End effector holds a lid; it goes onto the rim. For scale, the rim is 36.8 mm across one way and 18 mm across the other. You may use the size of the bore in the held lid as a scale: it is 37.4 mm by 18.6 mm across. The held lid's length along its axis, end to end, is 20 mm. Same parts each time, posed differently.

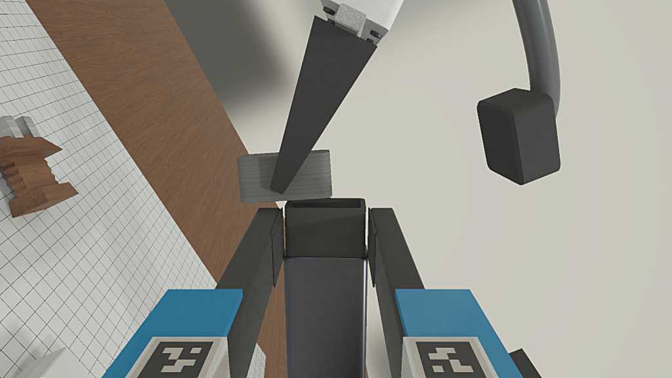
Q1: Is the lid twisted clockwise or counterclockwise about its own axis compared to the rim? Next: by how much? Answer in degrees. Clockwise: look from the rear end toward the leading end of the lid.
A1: counterclockwise, 4°

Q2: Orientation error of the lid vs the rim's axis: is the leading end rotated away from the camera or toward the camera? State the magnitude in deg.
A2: toward, 5°

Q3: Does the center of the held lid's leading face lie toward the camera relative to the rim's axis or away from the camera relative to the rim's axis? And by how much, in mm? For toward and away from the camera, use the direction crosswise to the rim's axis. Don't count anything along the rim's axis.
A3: away, 4.7 mm

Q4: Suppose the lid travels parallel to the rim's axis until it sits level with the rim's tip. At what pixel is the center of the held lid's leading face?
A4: (287, 200)

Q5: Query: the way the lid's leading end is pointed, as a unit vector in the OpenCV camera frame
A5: [0.06, 0.99, 0.16]

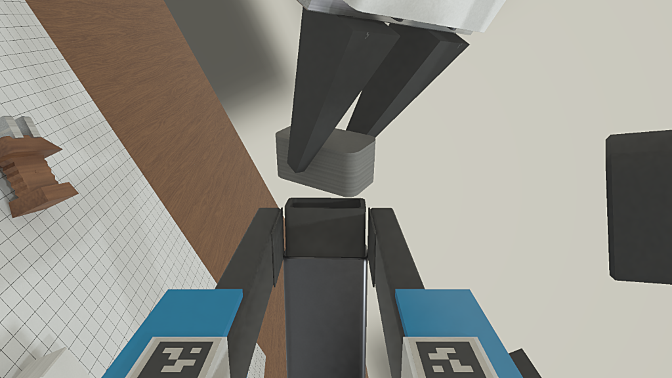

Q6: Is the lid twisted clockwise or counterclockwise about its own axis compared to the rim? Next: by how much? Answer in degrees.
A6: clockwise, 30°

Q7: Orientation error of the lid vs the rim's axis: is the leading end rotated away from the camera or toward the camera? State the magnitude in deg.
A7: away, 13°

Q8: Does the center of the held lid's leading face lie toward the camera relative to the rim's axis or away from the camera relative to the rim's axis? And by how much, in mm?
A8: away, 0.1 mm

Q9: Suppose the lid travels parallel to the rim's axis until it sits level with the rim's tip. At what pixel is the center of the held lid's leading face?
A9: (325, 202)

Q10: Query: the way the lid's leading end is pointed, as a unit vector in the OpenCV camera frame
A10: [-0.01, 0.89, 0.46]

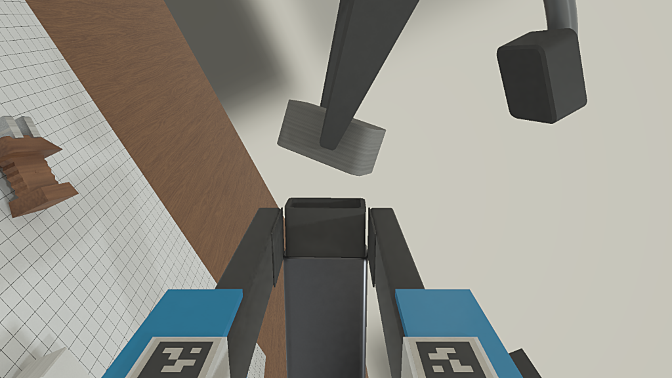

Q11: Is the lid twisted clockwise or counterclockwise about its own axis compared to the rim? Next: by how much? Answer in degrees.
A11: clockwise, 22°

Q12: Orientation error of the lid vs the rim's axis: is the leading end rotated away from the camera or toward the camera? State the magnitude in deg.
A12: away, 1°

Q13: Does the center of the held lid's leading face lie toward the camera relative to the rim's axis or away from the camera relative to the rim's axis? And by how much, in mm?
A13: toward, 2.3 mm

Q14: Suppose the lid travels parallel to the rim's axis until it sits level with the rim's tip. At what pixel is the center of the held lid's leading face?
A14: (324, 204)

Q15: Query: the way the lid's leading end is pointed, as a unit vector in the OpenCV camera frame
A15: [-0.29, 0.92, 0.24]

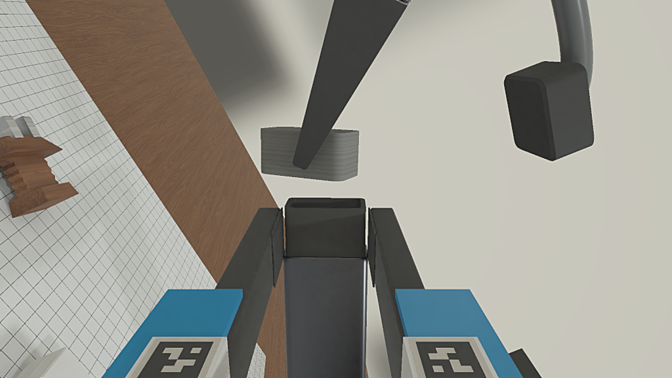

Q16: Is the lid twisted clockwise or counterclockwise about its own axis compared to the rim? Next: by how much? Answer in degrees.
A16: clockwise, 23°

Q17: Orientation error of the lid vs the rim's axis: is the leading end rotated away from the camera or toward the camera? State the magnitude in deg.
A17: toward, 3°

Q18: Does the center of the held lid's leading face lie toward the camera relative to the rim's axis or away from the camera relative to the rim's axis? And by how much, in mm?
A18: away, 1.3 mm

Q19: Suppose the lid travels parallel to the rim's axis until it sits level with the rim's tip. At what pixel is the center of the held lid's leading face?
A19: (309, 202)

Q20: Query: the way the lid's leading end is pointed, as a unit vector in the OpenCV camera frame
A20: [-0.02, 0.98, 0.20]

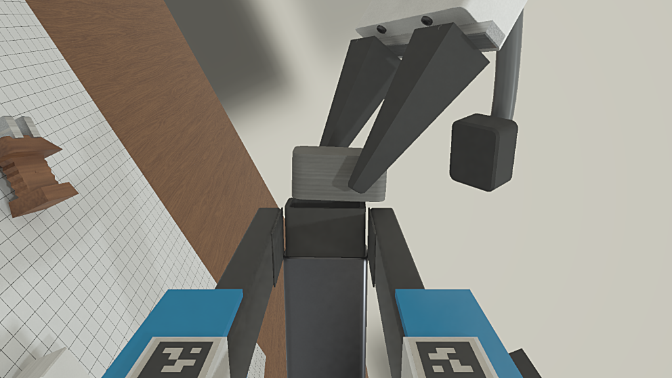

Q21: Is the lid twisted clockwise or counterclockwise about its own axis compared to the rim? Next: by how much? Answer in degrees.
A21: counterclockwise, 2°

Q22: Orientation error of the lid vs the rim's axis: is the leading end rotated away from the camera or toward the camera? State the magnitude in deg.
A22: 0°

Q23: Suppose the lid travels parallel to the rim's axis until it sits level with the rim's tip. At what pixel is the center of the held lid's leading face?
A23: (338, 202)

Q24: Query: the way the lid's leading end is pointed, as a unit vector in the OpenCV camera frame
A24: [-0.04, 0.97, 0.25]

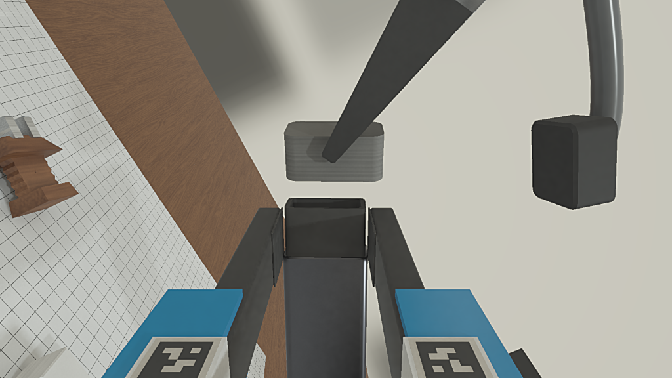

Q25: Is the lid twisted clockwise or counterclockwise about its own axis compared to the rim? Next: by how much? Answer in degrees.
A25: 0°

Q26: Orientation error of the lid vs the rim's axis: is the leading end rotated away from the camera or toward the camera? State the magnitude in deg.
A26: away, 9°

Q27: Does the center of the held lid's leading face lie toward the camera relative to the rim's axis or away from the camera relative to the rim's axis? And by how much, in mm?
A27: toward, 2.7 mm

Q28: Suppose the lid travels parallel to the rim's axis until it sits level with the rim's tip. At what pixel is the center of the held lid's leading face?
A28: (334, 204)

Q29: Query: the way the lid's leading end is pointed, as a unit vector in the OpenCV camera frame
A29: [0.00, 0.91, 0.41]

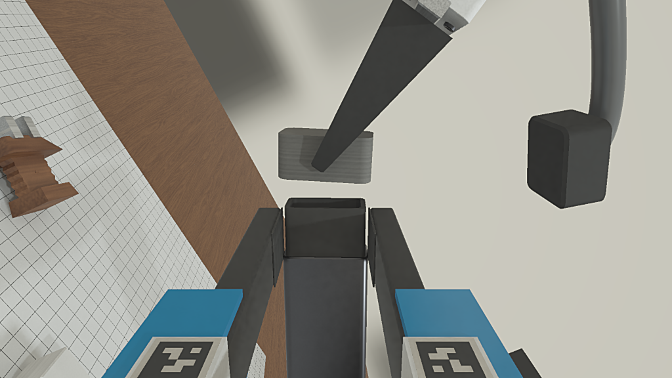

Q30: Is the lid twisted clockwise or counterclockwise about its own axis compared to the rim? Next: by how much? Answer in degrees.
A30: clockwise, 4°

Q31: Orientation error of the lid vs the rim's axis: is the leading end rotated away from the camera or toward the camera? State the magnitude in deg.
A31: away, 1°

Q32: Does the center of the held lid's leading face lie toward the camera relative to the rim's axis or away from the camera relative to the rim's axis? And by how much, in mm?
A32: away, 3.8 mm

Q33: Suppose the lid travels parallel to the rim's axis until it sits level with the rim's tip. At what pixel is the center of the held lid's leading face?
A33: (326, 200)

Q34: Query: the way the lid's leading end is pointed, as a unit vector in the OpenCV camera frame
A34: [-0.03, 0.96, 0.27]

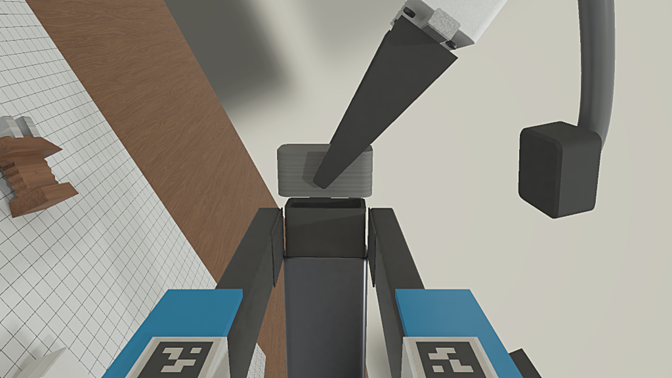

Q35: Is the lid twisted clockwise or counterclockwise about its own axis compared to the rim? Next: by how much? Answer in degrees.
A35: 0°

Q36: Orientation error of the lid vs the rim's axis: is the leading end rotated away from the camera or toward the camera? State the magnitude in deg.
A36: 0°

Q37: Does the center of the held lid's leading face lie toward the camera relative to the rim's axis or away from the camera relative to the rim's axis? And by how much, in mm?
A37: 0.0 mm

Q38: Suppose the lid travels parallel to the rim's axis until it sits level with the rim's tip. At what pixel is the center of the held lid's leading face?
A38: (325, 202)

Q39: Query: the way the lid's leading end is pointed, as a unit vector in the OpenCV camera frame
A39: [0.00, 0.97, 0.25]
